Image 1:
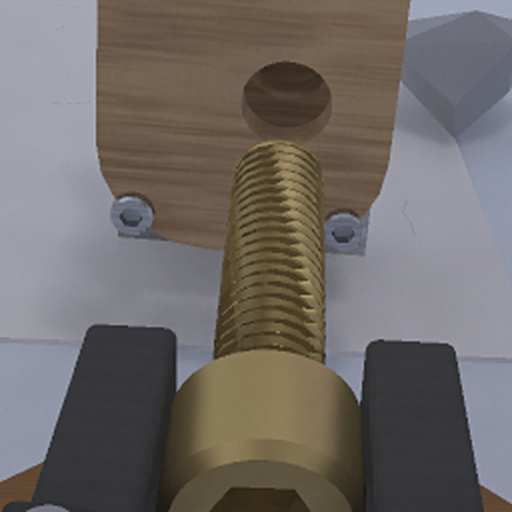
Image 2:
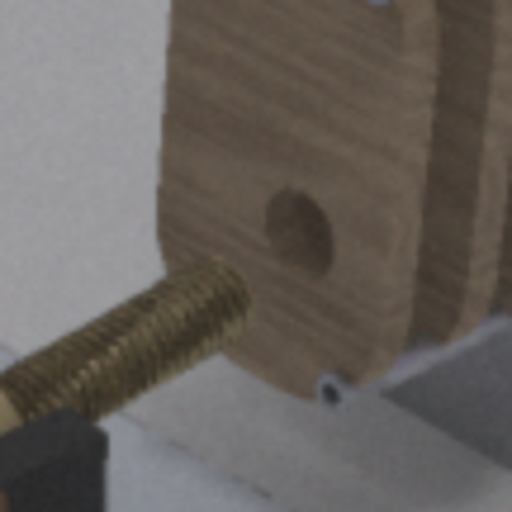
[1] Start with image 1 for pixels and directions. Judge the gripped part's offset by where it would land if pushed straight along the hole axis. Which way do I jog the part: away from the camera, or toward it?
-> toward

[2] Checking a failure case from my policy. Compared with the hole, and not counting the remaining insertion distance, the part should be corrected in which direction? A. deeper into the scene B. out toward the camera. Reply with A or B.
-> B

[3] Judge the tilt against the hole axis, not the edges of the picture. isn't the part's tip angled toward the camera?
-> yes

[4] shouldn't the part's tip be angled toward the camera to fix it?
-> no

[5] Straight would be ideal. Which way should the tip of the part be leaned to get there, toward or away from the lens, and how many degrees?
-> Away from the lens, 6°
